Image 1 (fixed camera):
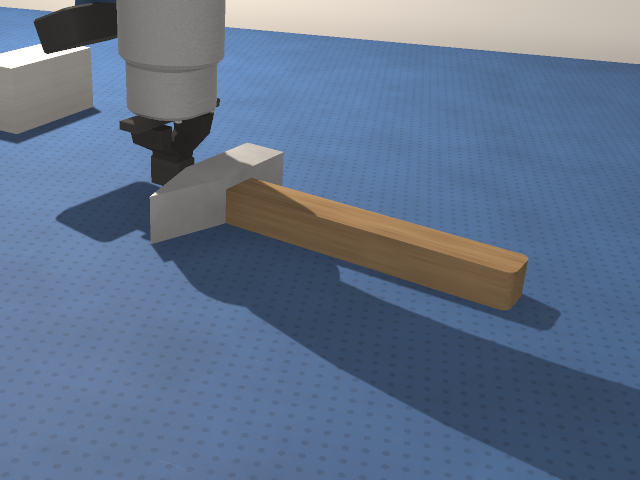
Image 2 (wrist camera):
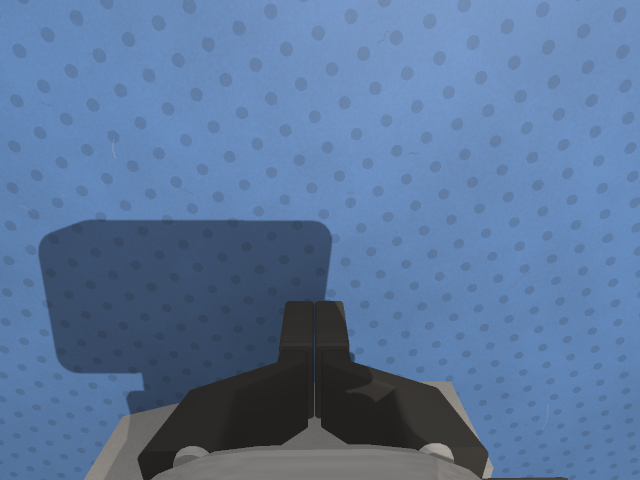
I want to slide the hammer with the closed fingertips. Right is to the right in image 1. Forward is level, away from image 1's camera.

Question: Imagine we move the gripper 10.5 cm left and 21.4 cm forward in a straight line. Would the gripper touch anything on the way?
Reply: Yes.
